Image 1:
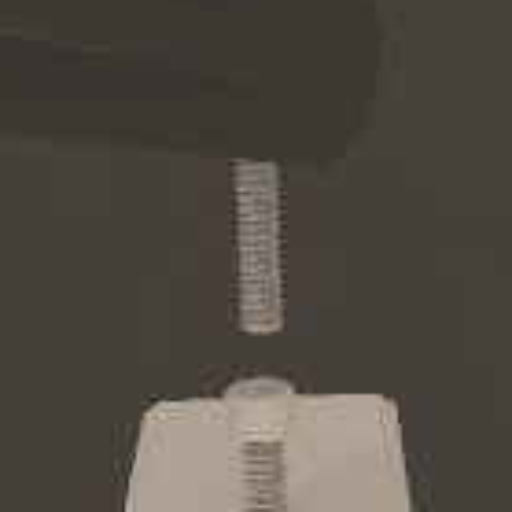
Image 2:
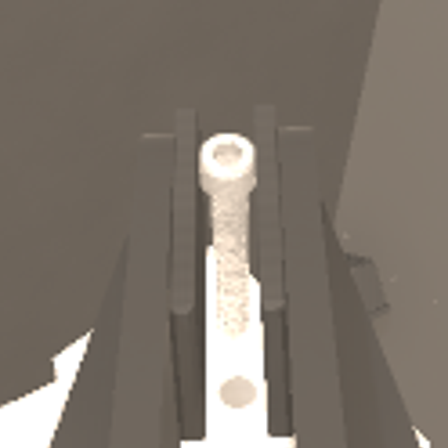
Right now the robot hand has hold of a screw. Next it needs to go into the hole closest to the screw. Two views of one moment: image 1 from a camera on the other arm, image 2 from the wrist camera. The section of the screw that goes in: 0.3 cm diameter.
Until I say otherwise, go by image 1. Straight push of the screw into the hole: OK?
Yes. It's lined up and straight, so slide it straight in.
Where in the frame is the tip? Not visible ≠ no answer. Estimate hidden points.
(261, 327)
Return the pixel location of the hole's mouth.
(267, 463)
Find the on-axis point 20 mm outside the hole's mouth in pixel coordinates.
(254, 194)
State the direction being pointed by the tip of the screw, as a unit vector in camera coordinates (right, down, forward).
[0.03, 0.91, 0.42]
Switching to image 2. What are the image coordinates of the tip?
(233, 326)
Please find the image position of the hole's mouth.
(237, 390)
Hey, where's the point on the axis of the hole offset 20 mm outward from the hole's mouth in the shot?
(227, 261)
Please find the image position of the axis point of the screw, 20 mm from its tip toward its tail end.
(228, 184)
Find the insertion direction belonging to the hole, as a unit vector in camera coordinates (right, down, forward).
[0.05, 0.72, 0.69]
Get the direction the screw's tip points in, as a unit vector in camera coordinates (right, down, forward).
[0.03, 0.72, 0.69]
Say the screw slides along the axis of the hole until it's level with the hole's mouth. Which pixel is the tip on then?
(238, 390)
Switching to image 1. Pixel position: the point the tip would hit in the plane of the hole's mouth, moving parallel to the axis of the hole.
(268, 463)
